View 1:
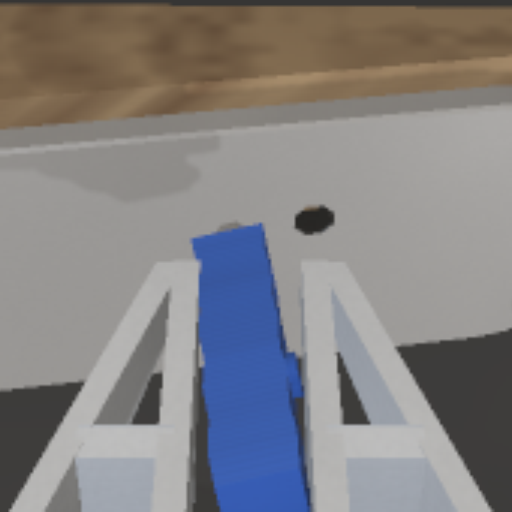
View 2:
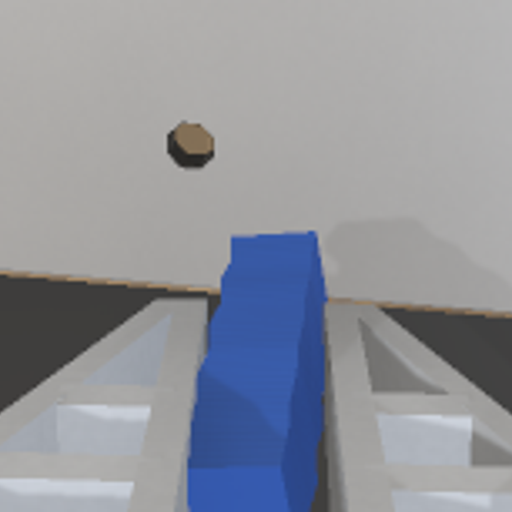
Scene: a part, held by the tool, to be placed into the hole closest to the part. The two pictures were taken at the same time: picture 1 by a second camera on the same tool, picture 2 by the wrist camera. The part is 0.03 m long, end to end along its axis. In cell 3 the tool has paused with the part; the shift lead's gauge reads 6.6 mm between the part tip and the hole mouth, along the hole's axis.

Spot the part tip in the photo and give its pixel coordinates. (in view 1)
(231,236)
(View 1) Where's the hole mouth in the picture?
(314,220)
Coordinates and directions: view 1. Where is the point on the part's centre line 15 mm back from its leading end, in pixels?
(246,357)
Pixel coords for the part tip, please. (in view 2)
(288,252)
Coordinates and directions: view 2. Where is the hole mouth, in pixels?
(190,146)
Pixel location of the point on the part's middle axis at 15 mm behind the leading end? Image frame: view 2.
(268,367)
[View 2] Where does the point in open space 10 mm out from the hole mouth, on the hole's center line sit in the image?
(168,189)
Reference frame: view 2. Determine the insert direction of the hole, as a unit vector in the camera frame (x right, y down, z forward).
[0.16, -0.23, 0.96]
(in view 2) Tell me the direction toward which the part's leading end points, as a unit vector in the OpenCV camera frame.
[0.15, -0.37, 0.92]
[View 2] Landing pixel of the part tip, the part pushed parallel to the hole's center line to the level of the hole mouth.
(296,220)
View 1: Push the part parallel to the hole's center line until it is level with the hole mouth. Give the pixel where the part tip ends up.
(224,185)
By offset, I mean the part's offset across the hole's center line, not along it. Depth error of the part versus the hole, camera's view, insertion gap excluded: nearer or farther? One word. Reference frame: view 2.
farther
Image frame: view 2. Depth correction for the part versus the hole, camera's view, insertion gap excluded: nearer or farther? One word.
nearer
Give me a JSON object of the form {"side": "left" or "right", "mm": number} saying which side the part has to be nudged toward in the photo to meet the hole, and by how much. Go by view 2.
{"side": "left", "mm": 11.3}
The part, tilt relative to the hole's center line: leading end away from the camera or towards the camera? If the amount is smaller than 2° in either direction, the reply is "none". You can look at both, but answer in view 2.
towards
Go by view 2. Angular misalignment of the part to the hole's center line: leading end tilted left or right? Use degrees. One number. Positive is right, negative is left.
-3
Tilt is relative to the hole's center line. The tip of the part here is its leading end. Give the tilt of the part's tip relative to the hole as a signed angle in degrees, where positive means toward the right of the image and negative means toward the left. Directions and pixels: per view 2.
-3°
